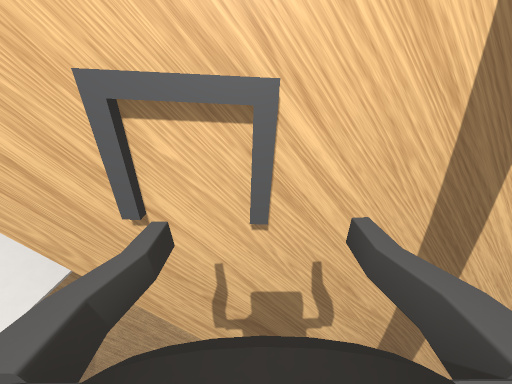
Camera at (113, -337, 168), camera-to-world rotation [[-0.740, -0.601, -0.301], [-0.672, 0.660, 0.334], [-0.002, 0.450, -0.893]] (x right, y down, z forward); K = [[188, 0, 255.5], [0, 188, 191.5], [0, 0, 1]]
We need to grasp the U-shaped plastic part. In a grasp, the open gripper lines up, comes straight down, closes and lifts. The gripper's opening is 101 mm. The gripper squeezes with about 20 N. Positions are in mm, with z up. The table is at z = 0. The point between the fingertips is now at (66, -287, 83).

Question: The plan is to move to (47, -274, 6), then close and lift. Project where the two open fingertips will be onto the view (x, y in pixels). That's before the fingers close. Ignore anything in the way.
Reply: (211, 201) and (314, 199)

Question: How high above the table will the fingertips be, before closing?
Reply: 6 mm

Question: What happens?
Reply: It's held firmly, and lifts cleanly.

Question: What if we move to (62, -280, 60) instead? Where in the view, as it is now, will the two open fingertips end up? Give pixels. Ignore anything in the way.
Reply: (184, 221) and (329, 218)

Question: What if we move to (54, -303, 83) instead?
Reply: (204, 228) and (385, 224)

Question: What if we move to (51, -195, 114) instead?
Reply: (92, 369) and (257, 367)

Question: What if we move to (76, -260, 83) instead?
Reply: (133, 250) and (301, 247)
